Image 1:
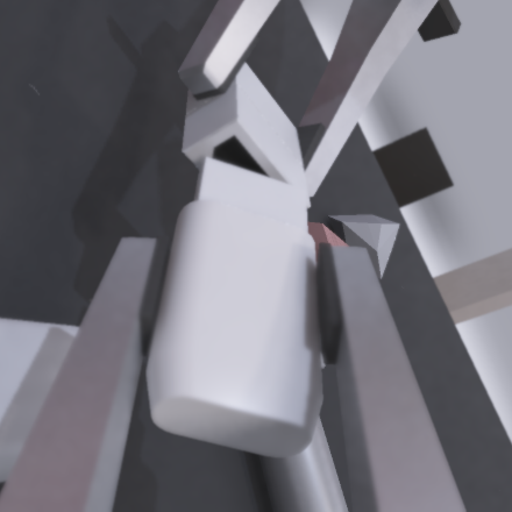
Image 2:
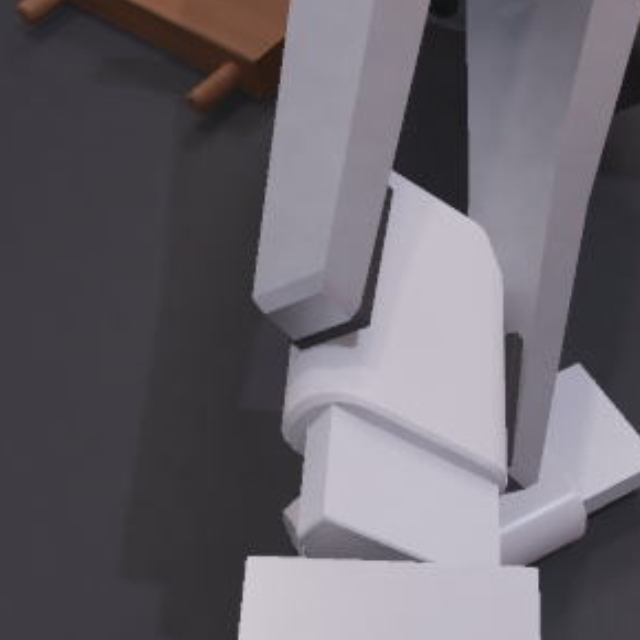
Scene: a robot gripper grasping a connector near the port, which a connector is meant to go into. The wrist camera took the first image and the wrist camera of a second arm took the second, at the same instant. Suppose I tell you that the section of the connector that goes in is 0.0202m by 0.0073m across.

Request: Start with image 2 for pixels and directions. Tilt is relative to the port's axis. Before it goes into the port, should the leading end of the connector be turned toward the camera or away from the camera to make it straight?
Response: away

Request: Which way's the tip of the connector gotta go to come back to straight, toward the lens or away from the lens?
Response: Away

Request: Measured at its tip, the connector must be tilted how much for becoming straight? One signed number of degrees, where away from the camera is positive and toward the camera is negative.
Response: +5.6°
